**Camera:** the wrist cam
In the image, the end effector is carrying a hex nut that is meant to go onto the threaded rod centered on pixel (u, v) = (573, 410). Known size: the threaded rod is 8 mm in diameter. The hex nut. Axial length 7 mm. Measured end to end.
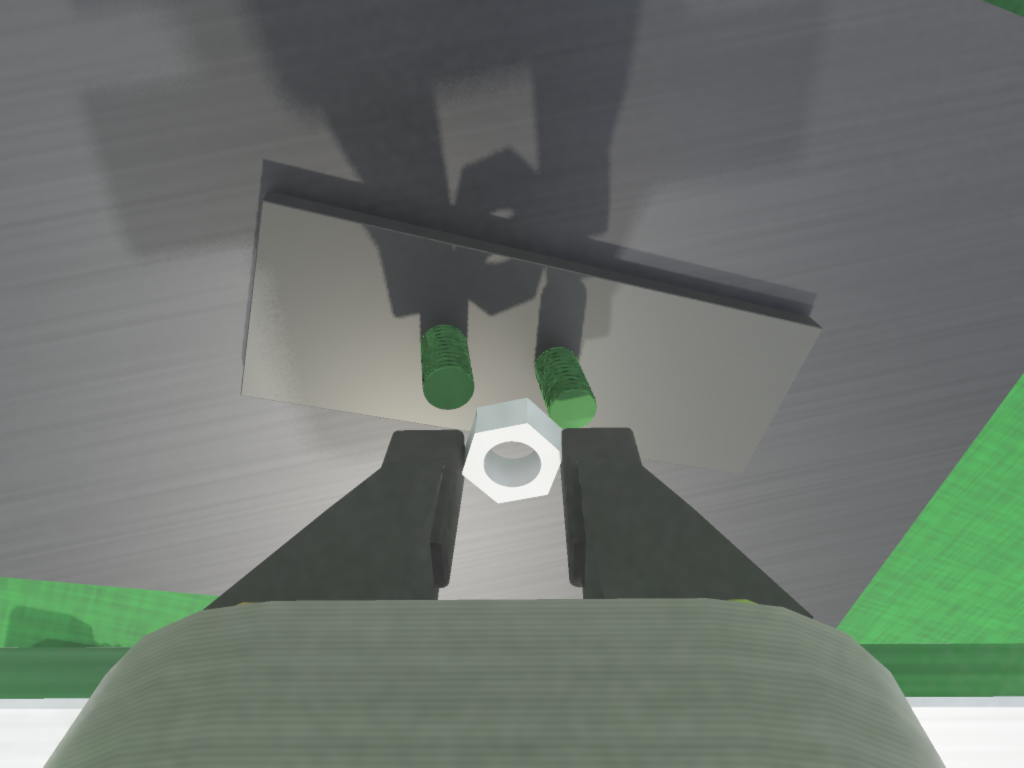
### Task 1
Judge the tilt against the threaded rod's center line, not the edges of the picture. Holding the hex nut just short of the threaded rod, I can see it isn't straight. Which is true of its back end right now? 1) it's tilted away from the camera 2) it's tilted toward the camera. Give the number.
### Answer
2
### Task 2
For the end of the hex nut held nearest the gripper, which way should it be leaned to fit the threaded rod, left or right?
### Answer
right
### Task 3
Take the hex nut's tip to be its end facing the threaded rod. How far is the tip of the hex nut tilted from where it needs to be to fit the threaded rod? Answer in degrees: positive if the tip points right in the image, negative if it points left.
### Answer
+8.4°
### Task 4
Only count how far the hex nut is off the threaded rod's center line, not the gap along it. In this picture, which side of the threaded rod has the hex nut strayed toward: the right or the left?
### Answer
It has strayed toward the left.
